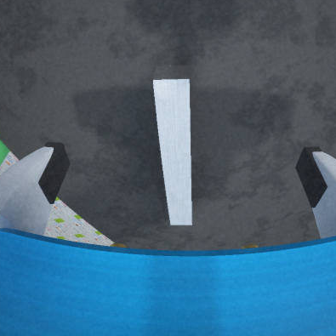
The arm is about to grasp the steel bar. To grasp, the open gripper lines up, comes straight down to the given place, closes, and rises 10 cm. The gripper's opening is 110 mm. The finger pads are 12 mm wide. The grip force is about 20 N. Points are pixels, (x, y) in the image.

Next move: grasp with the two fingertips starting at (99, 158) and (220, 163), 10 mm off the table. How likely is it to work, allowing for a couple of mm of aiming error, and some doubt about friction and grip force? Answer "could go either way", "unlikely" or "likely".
likely
